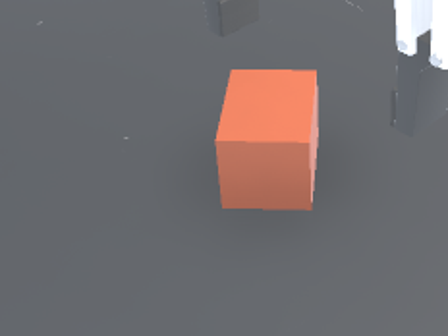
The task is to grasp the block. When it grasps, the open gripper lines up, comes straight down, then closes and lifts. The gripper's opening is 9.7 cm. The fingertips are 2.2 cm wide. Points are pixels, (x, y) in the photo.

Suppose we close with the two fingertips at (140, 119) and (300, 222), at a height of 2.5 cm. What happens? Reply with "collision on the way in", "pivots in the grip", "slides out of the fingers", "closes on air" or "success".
slides out of the fingers
